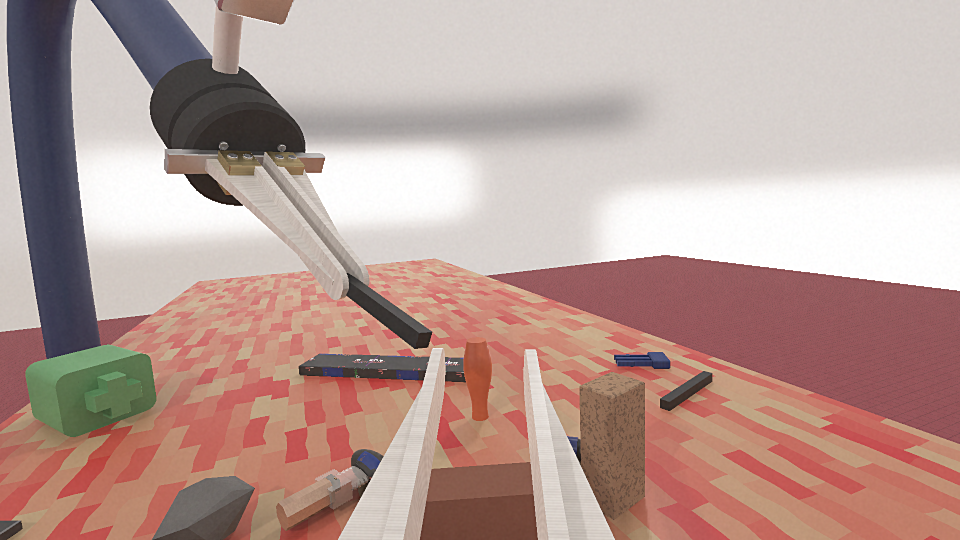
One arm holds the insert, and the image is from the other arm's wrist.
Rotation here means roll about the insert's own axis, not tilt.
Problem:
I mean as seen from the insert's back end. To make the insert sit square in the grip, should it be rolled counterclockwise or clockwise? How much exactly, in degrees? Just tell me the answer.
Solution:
Clockwise, 11 deg
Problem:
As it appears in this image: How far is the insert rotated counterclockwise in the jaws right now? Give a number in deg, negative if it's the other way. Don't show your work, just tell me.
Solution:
-11
